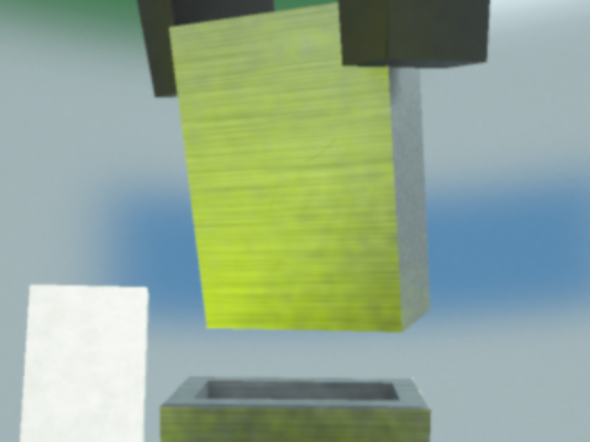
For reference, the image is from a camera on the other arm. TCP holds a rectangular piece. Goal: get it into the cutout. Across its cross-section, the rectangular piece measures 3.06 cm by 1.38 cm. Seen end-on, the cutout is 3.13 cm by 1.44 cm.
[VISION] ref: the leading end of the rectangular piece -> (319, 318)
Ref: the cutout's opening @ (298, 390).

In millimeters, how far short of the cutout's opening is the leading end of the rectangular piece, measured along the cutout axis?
12.2 mm
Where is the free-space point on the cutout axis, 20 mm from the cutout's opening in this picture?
(299, 264)
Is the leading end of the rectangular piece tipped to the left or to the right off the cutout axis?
right
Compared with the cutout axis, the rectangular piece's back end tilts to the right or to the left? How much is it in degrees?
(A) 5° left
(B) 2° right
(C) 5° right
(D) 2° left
A
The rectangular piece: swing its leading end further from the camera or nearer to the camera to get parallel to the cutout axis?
nearer
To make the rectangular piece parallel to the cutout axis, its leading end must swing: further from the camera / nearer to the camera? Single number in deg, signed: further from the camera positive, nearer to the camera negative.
-6
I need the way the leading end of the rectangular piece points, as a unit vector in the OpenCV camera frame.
[0.07, 0.96, 0.27]
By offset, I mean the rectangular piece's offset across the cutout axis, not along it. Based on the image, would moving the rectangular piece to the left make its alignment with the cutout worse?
No
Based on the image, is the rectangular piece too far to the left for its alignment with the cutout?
No
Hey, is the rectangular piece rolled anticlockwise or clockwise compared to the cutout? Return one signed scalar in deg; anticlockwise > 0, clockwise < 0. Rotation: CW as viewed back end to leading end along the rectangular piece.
-23
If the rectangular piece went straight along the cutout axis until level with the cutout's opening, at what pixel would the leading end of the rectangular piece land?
(318, 398)
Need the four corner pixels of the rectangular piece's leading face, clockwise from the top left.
(206, 327), (251, 307), (430, 310), (402, 332)
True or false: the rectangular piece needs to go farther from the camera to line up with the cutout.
True
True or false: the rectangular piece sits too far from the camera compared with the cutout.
False
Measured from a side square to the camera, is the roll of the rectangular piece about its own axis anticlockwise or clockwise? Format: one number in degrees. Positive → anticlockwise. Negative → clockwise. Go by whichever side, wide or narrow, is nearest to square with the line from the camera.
-25
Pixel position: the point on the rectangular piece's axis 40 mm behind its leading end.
(294, 31)
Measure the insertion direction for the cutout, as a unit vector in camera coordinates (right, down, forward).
[-0.02, 0.99, 0.16]
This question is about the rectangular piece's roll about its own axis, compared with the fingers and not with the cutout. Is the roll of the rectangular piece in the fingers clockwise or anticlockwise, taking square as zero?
anticlockwise
